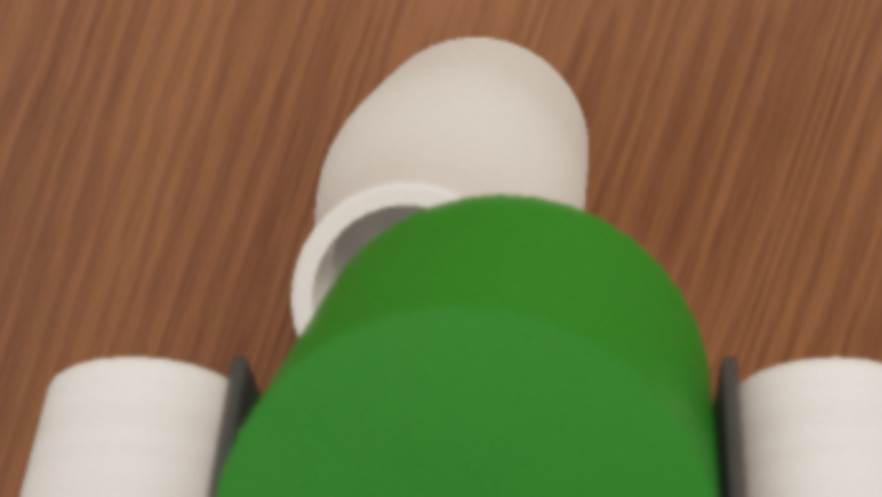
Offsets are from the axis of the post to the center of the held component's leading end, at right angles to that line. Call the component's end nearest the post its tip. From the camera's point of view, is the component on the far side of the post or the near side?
The near side
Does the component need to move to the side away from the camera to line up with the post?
Yes
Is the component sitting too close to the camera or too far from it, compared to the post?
Too close
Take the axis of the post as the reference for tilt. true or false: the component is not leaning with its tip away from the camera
true
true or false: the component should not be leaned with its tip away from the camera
false
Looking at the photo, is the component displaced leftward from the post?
No
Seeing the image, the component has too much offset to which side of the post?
The right
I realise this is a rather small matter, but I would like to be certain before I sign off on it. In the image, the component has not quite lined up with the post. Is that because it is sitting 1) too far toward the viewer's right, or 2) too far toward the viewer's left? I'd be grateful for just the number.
1
